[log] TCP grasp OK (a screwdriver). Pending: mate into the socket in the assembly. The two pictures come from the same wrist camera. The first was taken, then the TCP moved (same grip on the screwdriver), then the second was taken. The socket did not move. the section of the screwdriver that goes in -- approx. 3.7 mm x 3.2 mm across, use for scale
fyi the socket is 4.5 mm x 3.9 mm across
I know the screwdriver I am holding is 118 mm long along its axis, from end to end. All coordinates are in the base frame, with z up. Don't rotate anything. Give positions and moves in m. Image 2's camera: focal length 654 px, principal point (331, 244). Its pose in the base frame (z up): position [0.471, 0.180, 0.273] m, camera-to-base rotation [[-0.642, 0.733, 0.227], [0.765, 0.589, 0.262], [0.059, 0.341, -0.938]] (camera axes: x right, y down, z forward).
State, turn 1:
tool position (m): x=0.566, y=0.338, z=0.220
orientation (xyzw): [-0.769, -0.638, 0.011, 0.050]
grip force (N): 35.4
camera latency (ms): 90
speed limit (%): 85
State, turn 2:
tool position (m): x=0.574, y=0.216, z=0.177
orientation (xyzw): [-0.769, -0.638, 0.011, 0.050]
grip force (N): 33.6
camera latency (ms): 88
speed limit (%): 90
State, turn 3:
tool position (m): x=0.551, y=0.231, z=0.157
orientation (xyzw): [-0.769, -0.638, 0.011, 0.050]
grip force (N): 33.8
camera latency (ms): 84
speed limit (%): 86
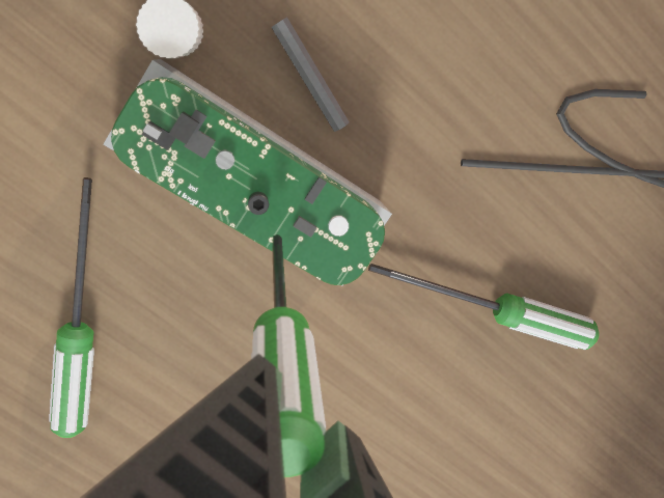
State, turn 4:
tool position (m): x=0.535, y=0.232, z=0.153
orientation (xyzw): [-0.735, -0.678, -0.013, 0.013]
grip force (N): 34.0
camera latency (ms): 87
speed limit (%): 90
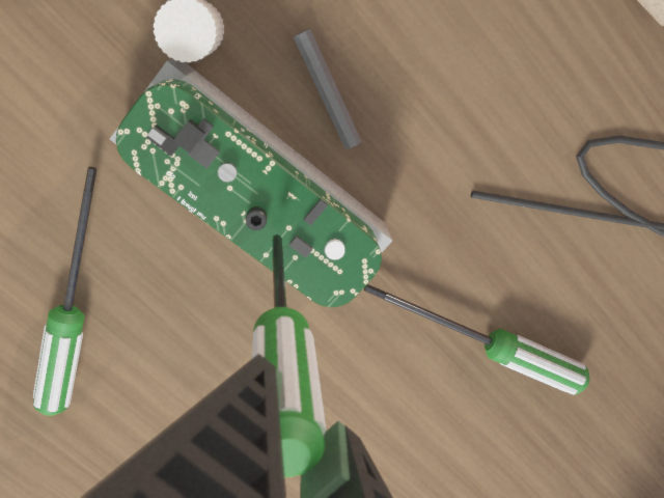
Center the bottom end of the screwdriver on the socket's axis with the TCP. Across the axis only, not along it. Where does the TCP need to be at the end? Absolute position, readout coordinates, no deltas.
x=0.535, y=0.222, z=0.153
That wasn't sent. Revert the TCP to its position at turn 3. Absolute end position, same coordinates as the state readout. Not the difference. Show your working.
Now at x=0.535, y=0.232, z=0.153
Move by x=0.016, y=-0.001, z=0.004
x: 0.535 + 0.016 = 0.551
y: 0.232 - 0.001 = 0.231
z: 0.153 + 0.004 = 0.157
=> x=0.551, y=0.231, z=0.157
